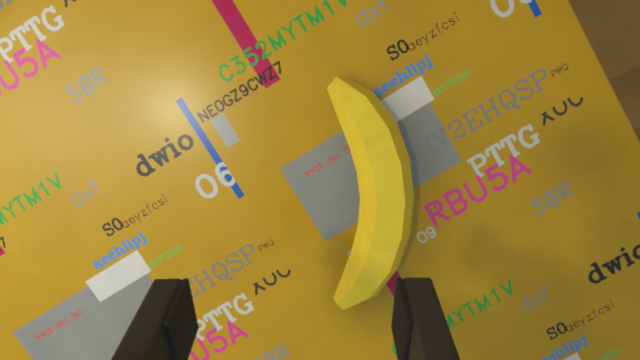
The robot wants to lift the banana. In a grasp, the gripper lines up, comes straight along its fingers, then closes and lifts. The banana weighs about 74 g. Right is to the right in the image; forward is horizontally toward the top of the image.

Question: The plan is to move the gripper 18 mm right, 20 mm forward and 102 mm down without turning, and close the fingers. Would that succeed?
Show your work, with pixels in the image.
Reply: Open fingertips: (278, 193) and (394, 193)
Their height above the table: 19 mm
Way in: a finger hits the banana at (398, 220).
Answer: No

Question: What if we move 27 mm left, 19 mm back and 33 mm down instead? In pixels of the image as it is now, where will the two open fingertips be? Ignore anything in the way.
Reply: (158, 312) and (315, 311)

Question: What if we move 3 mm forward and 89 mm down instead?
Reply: (244, 228) and (365, 227)

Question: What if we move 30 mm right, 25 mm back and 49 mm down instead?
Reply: (293, 307) and (437, 307)

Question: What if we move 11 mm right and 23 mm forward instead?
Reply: (224, 239) and (428, 238)

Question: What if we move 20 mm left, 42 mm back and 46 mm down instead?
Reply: (187, 344) and (331, 344)

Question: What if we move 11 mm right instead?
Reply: (227, 303) and (426, 302)
